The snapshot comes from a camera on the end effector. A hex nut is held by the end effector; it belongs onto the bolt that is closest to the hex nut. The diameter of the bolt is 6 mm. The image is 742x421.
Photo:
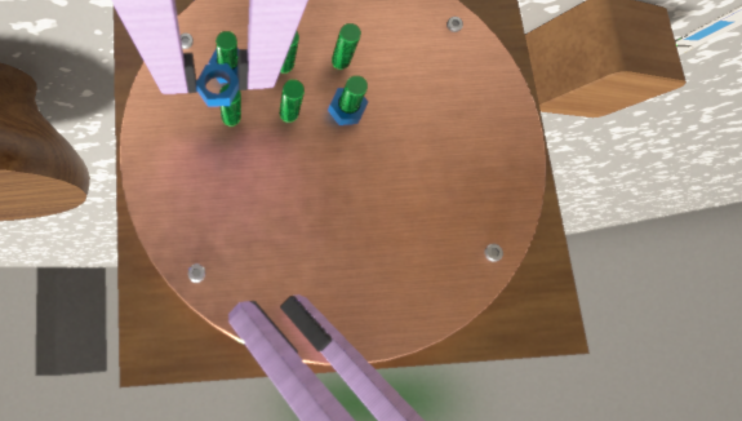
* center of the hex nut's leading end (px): (217, 89)
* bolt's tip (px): (230, 93)
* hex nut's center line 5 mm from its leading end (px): (217, 81)
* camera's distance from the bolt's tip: 17.5 cm
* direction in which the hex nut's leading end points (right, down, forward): [-0.01, 0.30, 0.95]
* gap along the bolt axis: 2.2 mm
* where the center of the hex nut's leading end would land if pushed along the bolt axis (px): (218, 92)
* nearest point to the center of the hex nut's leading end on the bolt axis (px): (229, 90)
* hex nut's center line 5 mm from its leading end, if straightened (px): (217, 82)
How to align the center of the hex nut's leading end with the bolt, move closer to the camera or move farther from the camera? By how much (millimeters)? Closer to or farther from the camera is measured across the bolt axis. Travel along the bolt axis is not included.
closer, 0.4 mm
